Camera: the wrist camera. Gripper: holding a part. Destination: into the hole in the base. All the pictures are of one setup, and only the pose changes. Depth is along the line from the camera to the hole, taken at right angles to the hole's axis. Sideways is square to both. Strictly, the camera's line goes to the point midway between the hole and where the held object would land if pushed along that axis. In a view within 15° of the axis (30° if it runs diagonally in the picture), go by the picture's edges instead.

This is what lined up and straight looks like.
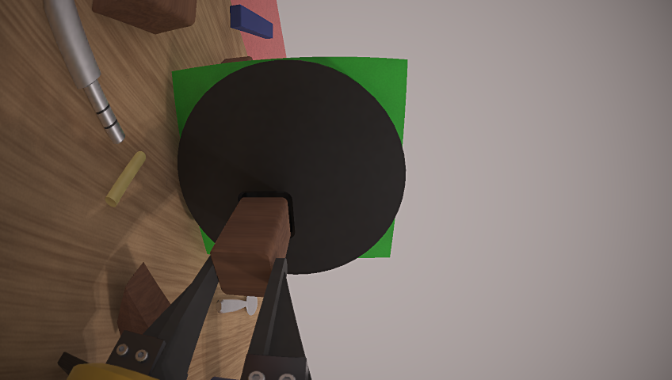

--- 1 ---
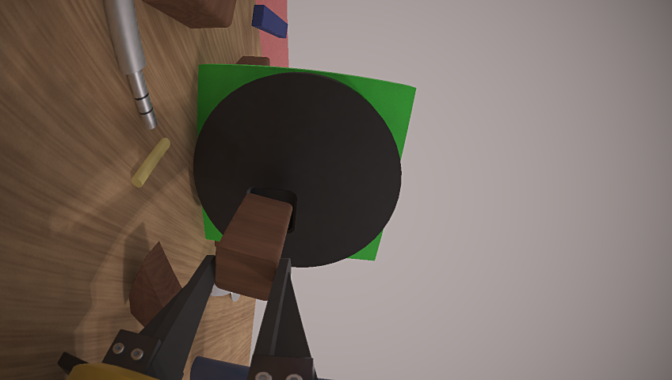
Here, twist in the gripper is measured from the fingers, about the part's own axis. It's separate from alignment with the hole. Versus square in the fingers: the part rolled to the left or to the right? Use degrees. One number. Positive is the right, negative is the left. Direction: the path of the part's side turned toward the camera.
+17
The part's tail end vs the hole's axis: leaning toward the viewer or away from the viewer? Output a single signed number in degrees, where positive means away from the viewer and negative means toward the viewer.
0
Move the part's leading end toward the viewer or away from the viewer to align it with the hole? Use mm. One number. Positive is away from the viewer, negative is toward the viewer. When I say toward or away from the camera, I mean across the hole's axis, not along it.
+5
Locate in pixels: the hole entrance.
(271, 210)
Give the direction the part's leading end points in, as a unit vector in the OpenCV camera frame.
[0.00, -0.45, 0.89]
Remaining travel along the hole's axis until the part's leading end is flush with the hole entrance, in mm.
17 mm

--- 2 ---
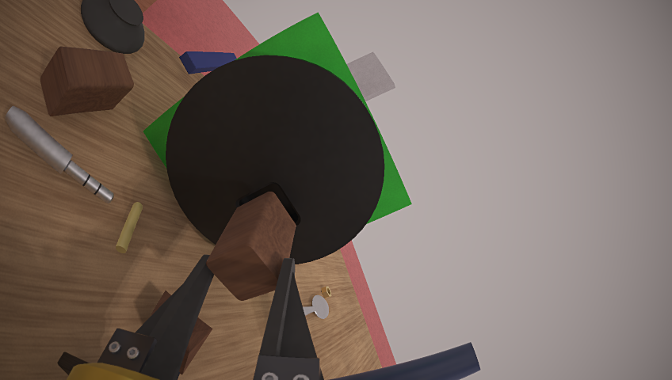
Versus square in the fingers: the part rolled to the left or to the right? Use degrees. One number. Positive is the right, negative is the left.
-27
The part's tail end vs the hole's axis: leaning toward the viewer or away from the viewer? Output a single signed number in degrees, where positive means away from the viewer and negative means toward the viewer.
0
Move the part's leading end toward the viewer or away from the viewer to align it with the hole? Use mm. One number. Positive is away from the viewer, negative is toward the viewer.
+1
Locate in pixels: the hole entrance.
(267, 212)
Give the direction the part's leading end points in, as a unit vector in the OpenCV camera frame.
[0.00, -0.45, 0.89]
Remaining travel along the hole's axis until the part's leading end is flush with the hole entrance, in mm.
7 mm

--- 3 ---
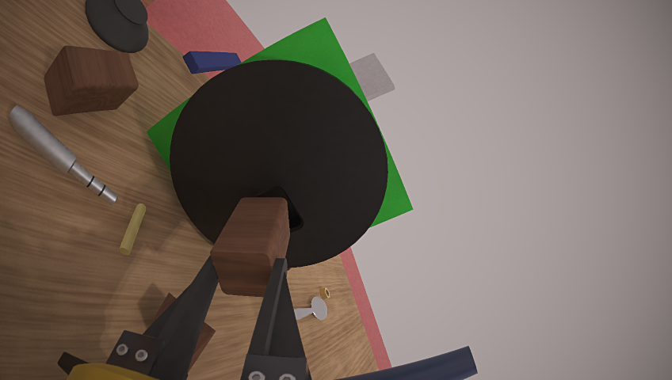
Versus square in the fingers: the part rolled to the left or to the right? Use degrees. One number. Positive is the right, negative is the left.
0
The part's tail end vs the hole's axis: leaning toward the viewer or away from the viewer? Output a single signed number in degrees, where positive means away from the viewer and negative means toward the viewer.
0
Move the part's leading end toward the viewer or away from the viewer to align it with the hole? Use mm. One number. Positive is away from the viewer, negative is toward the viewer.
+2
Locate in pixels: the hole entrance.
(271, 215)
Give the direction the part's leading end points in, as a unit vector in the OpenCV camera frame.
[-0.01, -0.45, 0.89]
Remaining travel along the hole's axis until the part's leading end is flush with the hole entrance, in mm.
8 mm
